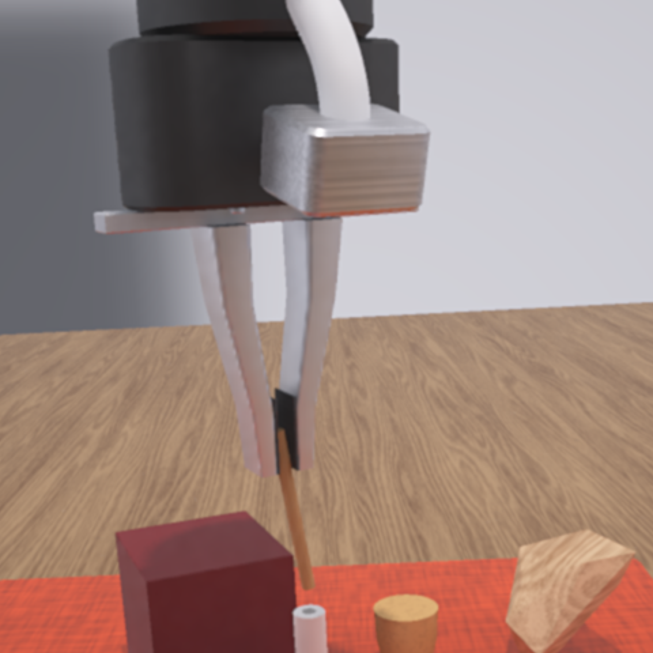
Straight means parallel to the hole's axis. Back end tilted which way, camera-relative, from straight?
Toward the camera.
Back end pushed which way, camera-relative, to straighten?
Away from the camera.
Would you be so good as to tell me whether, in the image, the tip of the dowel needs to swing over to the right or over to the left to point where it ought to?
It needs to swing 8° over to the left.
